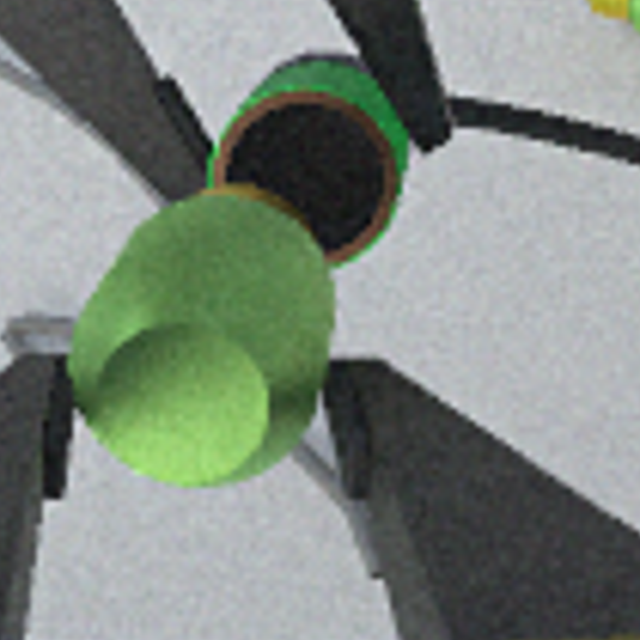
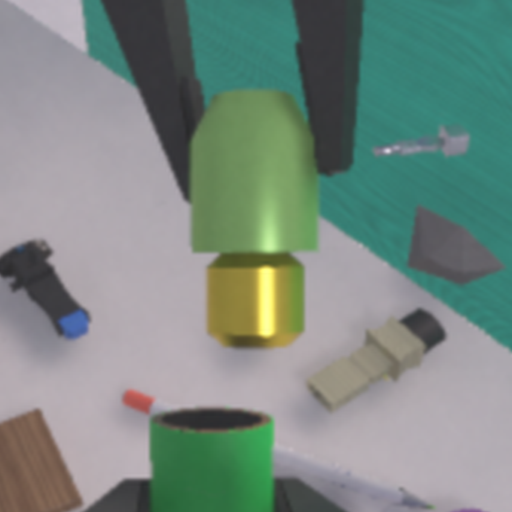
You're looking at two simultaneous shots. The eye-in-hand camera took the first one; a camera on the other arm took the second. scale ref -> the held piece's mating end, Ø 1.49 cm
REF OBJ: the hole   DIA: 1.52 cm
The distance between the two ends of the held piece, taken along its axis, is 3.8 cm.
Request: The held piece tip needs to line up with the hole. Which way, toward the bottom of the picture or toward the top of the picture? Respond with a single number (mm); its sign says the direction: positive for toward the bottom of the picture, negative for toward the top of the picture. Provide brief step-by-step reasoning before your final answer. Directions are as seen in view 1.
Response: Leading end at [240, 257], hole at [304, 180]
Gap along the axis ≈ 10.9 mm
Pushed straight in, it lands at [255, 229]
Its miss has a component of 50.5 px toward the bottom of the picture
Scale that way ≈ 10.08 px/mm
Offset = 50.5 / 10.08 = 5.0 mm
Answer: -5.0
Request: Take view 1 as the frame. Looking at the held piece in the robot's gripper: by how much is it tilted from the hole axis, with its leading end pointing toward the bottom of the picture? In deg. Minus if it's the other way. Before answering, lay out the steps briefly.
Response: Leading end at [240, 257]
30 mm back along its center line: [195, 369]
If it were straight, that would be at [184, 357]
The difference has a component of 11.2 px toward the bottom of the picture
At about 12.49 px/mm, that's 11.2 / 12.49 = 0.9 mm
Its rear end leans asin(0.9 / 30) = 2° that way, so its leading end points toward the top of the picture
Answer: -2
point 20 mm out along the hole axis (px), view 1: [280, 230]
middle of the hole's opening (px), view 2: [211, 419]
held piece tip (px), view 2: [255, 345]
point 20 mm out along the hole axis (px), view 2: [212, 286]
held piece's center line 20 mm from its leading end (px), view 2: [254, 212]
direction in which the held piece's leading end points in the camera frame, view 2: [0.01, 1.00, -0.08]
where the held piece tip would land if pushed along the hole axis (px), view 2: [255, 416]
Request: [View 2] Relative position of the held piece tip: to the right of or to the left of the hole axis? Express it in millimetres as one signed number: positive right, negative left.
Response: 6.5
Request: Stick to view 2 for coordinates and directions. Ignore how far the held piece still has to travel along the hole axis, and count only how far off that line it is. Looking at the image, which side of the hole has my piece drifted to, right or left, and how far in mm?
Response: Right, 6.5 mm
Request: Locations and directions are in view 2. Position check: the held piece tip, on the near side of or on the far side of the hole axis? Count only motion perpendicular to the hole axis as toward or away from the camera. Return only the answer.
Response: far side
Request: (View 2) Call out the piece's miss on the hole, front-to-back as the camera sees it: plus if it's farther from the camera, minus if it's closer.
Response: +2.1 mm
